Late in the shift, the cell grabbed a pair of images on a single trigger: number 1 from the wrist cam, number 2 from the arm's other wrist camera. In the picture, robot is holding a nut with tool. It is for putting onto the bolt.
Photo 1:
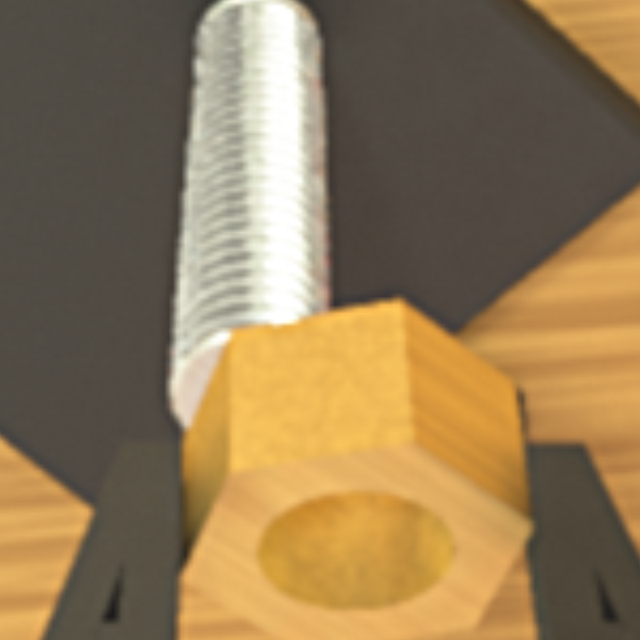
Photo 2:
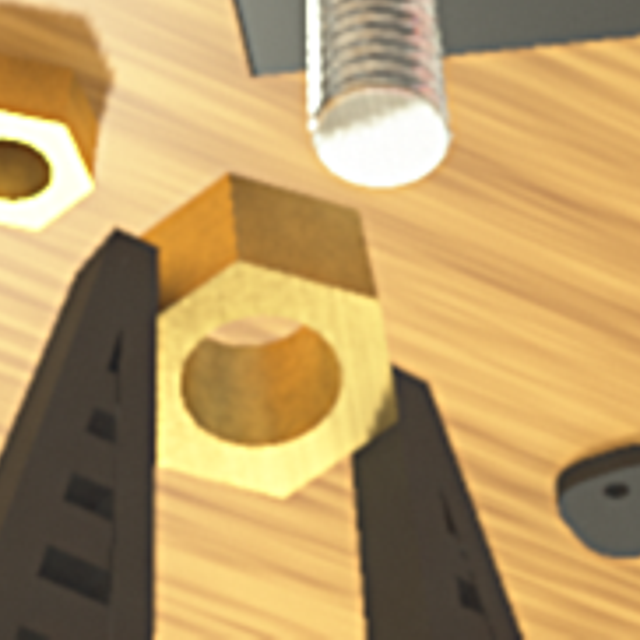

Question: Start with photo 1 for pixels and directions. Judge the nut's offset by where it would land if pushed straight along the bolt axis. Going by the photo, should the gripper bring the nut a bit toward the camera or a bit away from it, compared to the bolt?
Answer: A bit away from the camera, 9.5 mm.
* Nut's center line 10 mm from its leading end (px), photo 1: (355, 549)
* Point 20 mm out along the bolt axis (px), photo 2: (395, 351)
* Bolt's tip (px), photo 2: (381, 139)
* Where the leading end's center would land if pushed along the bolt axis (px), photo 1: (342, 288)
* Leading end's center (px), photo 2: (249, 283)
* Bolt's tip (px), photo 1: (250, 397)
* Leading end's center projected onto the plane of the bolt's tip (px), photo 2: (252, 169)
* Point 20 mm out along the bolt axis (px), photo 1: (245, 626)
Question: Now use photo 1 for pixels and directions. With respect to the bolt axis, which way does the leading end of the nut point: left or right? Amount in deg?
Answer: Left, 1.1°
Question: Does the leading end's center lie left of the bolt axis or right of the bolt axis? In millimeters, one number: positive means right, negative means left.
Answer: +6.7
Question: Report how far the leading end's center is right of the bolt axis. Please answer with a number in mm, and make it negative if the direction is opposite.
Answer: +6.7
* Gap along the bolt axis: 11.5 mm
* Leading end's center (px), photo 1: (347, 405)
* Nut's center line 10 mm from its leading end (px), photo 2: (260, 380)
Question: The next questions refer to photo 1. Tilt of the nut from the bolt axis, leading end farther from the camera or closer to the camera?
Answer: Closer
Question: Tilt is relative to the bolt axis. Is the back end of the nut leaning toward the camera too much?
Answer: No
